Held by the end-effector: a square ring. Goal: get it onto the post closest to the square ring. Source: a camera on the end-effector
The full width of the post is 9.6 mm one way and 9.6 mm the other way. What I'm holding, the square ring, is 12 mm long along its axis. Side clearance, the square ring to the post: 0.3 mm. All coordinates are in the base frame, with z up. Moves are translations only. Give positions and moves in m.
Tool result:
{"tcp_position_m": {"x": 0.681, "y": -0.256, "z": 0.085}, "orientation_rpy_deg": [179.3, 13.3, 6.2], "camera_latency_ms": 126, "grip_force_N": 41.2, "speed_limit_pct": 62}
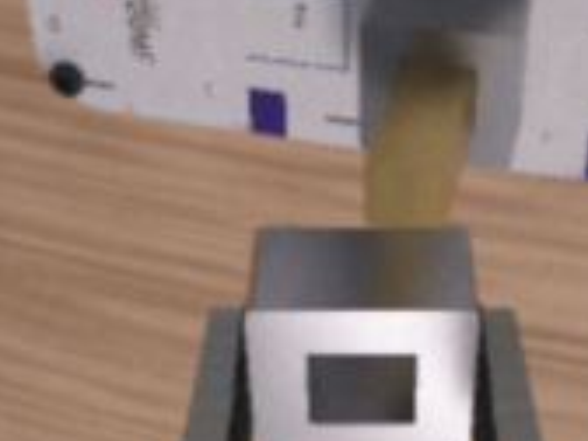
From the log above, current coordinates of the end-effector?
{"x": 0.681, "y": -0.256, "z": 0.085}

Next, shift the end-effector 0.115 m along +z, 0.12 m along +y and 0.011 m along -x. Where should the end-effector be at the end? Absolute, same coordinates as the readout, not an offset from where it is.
{"x": 0.670, "y": -0.136, "z": 0.200}
